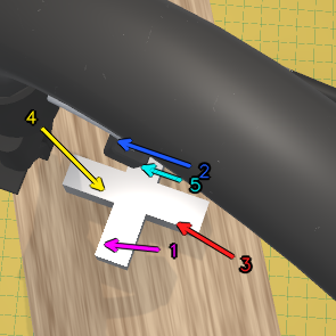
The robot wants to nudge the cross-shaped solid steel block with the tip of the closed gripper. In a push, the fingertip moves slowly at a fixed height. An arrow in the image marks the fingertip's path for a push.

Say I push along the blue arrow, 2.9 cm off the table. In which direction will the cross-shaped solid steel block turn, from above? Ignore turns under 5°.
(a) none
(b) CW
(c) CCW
c
